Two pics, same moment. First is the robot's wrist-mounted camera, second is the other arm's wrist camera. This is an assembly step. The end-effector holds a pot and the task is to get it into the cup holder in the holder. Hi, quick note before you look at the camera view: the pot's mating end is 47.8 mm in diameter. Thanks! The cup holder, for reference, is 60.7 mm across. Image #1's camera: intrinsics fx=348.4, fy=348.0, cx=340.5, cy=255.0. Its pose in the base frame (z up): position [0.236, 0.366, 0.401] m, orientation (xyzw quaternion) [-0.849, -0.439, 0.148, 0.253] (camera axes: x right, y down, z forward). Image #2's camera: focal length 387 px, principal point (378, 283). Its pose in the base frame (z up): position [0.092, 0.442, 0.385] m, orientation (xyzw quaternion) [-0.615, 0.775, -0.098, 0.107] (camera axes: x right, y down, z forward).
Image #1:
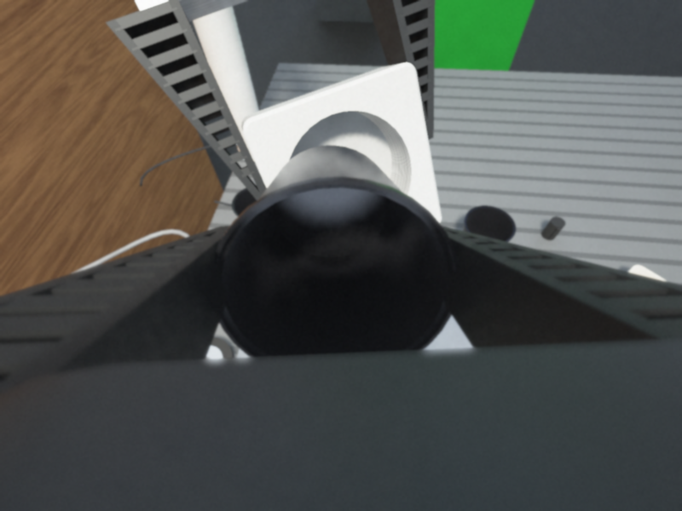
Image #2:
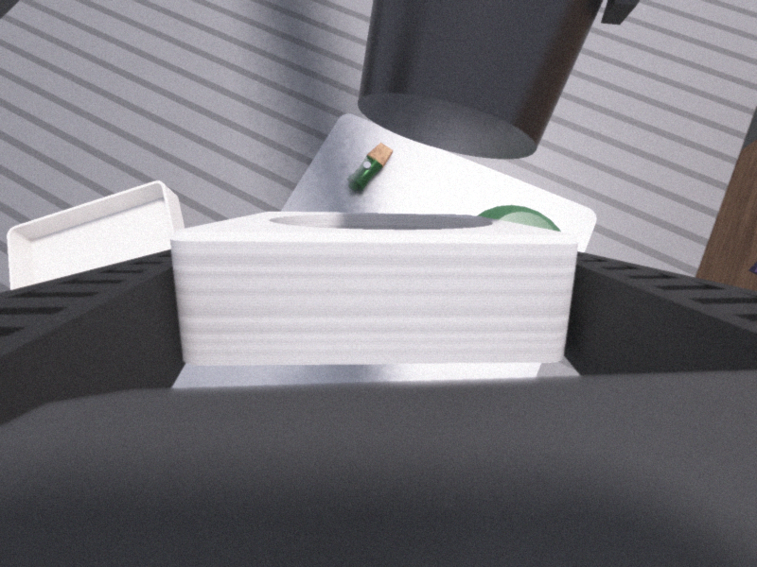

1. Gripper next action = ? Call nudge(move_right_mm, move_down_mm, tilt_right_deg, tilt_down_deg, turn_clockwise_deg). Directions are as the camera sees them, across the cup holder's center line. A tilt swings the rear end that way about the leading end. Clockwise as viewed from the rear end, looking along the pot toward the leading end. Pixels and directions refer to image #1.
nudge(16.0, -3.9, 13, -7, 0)
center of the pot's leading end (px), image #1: (331, 206)
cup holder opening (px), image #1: (351, 181)
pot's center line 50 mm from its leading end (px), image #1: (335, 279)
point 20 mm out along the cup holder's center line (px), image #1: (366, 191)
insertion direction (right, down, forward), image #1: [-0.28, -0.40, 0.87]
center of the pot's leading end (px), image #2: (444, 131)
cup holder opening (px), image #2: (380, 219)
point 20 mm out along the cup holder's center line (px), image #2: (382, 144)
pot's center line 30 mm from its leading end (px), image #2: (479, 11)
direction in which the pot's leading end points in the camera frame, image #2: [-0.27, 0.95, 0.16]
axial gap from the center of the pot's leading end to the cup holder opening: 24 mm
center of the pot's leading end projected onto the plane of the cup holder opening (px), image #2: (439, 220)
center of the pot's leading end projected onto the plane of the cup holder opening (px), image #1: (318, 192)

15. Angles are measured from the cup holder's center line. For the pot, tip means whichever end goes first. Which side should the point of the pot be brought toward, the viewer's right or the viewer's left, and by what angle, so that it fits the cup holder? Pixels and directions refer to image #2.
The viewer's right, 14°

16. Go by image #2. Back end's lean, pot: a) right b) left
a
